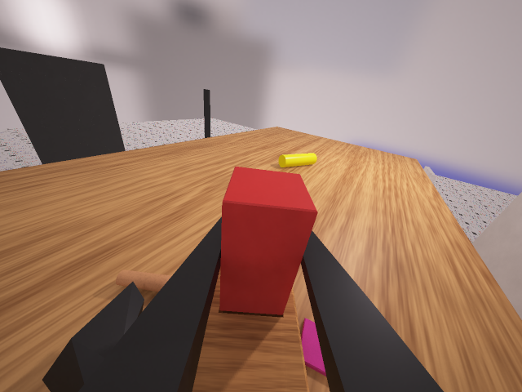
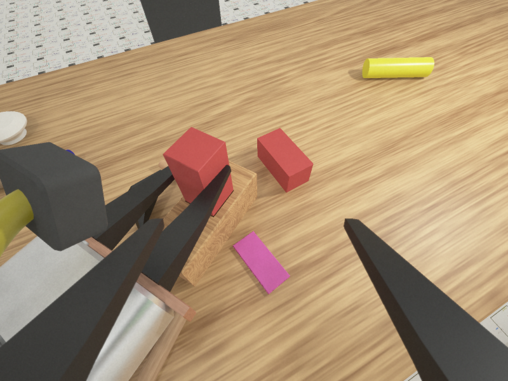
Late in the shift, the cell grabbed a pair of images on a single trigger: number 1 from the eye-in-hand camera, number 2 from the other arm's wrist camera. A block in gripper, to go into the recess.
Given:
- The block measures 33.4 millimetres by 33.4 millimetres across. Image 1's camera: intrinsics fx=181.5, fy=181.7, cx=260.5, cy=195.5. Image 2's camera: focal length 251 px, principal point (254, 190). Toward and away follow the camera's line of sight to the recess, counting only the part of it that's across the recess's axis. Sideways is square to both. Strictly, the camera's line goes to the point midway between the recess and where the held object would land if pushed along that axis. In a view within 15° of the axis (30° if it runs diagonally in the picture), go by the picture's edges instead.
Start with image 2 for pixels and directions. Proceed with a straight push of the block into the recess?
Yes. It's lined up and straight, so push it straight in.
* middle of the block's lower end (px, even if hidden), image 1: (252, 284)
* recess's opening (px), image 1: (252, 284)
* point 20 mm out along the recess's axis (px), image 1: (256, 262)
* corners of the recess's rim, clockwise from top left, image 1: (228, 259), (278, 263), (283, 317), (218, 312)
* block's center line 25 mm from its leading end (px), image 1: (257, 255)
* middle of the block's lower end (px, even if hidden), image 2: (209, 195)
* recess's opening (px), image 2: (209, 195)
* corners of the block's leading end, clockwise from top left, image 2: (206, 177), (232, 190), (213, 215), (186, 200)
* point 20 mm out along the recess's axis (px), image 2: (205, 184)
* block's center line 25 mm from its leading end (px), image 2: (204, 180)
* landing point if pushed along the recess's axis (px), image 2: (209, 195)
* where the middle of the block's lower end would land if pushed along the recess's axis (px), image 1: (252, 284)

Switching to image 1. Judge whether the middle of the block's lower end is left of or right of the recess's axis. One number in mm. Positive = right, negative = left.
0.0
